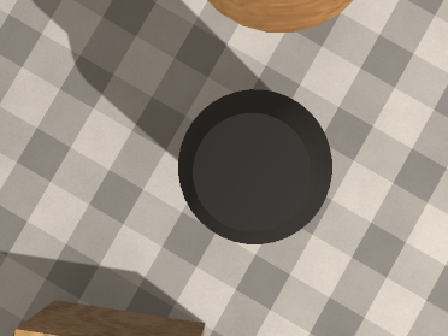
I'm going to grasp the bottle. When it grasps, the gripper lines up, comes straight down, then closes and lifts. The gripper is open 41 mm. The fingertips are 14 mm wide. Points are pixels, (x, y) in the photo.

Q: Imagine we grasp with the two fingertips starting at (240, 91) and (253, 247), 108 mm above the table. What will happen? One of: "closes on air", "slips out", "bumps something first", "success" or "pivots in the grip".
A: success
